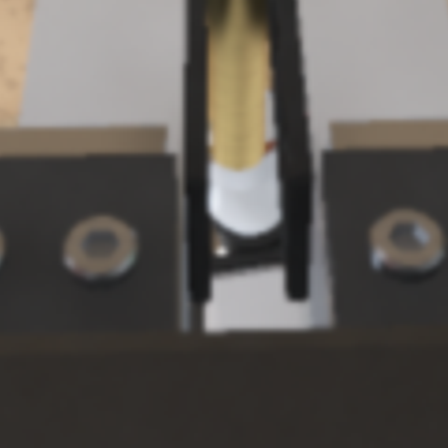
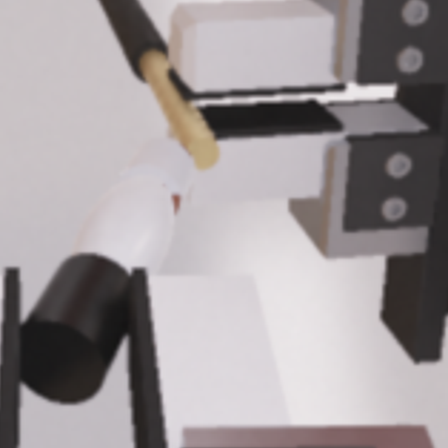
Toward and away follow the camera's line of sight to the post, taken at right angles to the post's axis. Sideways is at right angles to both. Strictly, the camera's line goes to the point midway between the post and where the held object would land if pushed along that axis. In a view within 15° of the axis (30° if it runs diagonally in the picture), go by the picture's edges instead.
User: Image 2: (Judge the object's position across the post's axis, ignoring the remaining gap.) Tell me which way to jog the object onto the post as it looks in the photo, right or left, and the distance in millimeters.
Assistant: Right, 5.9 millimeters
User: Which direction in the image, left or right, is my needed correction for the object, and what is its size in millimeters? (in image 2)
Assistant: Right, 5.9 mm
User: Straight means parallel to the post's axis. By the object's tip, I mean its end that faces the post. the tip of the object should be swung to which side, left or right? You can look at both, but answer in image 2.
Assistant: left
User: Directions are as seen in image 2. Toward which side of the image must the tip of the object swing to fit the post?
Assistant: Left
